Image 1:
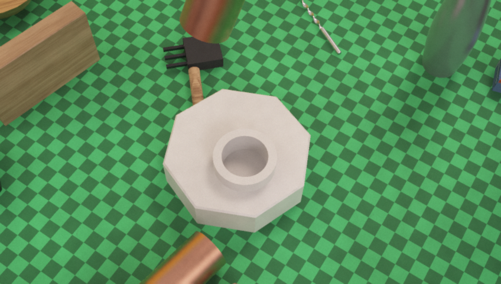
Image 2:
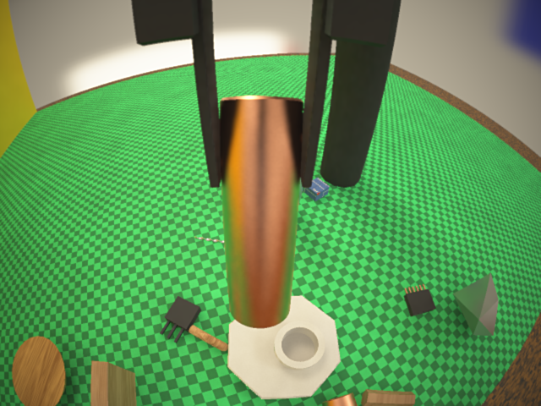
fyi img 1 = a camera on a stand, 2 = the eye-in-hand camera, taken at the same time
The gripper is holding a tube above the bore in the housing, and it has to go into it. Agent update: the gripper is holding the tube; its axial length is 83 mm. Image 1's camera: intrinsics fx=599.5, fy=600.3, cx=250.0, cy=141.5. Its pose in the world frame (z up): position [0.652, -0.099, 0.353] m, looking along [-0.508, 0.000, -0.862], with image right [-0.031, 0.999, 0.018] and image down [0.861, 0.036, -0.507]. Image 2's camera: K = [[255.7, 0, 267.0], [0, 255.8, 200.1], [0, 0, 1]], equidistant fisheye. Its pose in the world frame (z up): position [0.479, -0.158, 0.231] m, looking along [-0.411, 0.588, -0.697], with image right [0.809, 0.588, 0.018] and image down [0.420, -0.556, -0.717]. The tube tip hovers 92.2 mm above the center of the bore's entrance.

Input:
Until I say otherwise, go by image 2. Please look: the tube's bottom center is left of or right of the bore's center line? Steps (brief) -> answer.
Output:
Bottom at (259,306), bore at (300,344)
Gap along the axis ≈ 92.2 mm
Pushed straight in, it lands at (260,350)
Its miss has a component of 39.5 px left
Scale that way ≈ 1.33 px/mm
Offset = 39.5 / 1.33 = 29.7 mm
Answer: left

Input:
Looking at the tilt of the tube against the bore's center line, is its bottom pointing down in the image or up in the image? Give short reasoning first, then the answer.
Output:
Bottom at (259,306)
50 mm back along its center line: (260,196)
If it were straight, that would be at (258,236)
The difference has a component of 49.5 px up in the image
At about 2.4 px/mm, that's 49.5 / 2.4 = 20.6 mm
Its rear end leans asin(20.6 / 50) = 24° that way, so its bottom points down in the image
Answer: down

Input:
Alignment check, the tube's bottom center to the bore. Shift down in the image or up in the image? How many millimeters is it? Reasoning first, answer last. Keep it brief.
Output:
Bottom at (259,306), bore at (300,344)
Gap along the axis ≈ 92.2 mm
Pushed straight in, it lands at (260,350)
Its miss has a component of 5.9 px down in the image
Scale that way ≈ 1.23 px/mm
Offset = 5.9 / 1.23 = 4.8 mm
Answer: 4.8 mm up
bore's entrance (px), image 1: (244,156)
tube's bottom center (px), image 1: (205,25)
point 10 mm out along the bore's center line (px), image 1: (245,147)
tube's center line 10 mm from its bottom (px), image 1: (211,9)
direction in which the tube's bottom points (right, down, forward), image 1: [-0.36, 0.66, 0.66]
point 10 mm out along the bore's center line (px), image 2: (301,341)
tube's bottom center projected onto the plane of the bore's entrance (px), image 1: (212,125)

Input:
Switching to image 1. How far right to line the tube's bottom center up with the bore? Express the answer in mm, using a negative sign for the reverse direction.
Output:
19.7

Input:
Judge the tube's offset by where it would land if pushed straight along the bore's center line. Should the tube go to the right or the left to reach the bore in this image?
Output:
The right

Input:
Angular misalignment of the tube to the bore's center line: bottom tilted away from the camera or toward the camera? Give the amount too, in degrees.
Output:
13° toward

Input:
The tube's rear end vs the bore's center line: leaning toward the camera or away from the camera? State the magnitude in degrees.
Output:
13° away
